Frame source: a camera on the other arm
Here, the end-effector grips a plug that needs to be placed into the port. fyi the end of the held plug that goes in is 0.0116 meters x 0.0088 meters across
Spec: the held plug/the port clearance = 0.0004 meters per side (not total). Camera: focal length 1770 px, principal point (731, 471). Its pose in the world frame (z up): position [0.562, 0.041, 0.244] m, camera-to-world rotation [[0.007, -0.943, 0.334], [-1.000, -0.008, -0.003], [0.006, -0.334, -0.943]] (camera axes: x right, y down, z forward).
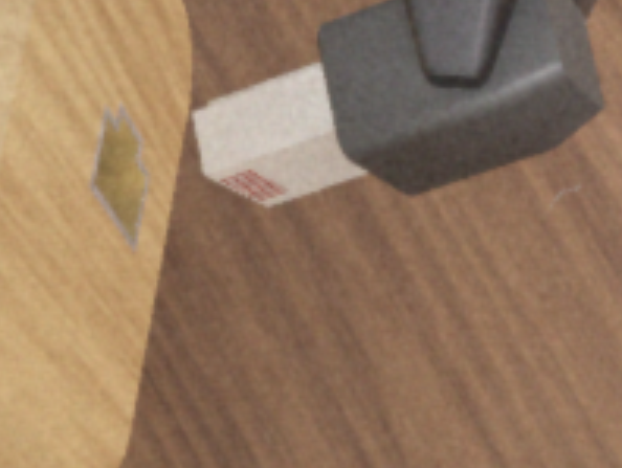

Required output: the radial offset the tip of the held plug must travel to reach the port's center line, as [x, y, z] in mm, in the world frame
[-2.7, 0.1, -0.1]

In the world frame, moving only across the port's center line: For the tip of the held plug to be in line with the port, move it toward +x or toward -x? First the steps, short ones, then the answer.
Move toward the bottom of the picture ≈ 2.4 mm, along [-0.88, 0.04, -0.47]
Move further from the camera ≈ -1.1 mm, along [0.47, -0.02, -0.88]
x: 2.4 × -0.88 + -1.1 × 0.47 = -2.6 mm
Final answer: -x

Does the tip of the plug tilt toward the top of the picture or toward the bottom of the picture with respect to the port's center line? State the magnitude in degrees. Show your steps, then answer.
Tip at (229, 161)
30 mm back along its center line: (502, 65)
If it were straight, that would be at (529, 177)
The difference has a component of 108.3 px toward the top of the picture
At about 10.42 px/mm, that's 108.3 / 10.42 = 10.4 mm
Its back end leans asin(10.4 / 30) = 20° that way, so its tip points toward the bottom of the picture
Final answer: 20 deg down

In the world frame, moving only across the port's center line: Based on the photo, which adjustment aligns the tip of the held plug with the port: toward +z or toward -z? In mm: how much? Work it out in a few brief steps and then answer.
Move toward the bottom of the picture ≈ 2.4 mm, along [-0.88, 0.04, -0.47]
Move further from the camera ≈ -1.1 mm, along [0.47, -0.02, -0.88]
z: 2.4 × -0.47 + -1.1 × -0.88 = -0.2 mm
Final answer: 0.2 mm -z

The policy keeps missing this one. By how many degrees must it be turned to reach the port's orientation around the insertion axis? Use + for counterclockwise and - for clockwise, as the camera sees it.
-11°

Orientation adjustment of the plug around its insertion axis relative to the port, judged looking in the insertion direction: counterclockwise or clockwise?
clockwise

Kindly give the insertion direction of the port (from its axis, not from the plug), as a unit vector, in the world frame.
[0.05, 1.00, 0.00]

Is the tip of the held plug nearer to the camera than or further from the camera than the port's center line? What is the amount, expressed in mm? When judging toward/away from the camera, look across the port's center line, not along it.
1.1 mm further

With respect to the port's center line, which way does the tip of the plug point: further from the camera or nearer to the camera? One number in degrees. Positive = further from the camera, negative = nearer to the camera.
+10

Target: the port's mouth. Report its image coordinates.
(120, 180)

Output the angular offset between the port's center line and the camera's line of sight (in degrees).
70

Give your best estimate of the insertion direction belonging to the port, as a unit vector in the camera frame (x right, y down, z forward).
[-1.00, -0.05, 0.01]

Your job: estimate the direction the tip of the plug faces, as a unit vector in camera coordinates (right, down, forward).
[-0.94, 0.27, 0.23]

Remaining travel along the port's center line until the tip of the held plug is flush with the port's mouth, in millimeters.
10.5 mm

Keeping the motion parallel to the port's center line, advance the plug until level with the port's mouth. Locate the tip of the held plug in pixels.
(124, 156)
